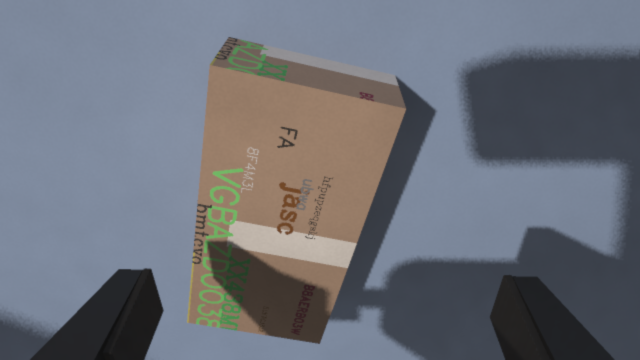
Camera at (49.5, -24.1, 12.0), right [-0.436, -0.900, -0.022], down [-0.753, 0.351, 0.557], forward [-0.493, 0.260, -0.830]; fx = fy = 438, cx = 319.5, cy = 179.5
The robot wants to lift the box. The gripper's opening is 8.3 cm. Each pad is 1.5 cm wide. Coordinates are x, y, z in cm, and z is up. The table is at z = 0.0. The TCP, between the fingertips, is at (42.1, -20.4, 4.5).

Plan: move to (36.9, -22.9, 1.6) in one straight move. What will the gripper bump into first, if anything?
The box

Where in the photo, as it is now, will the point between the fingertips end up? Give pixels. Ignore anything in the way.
(456, 301)
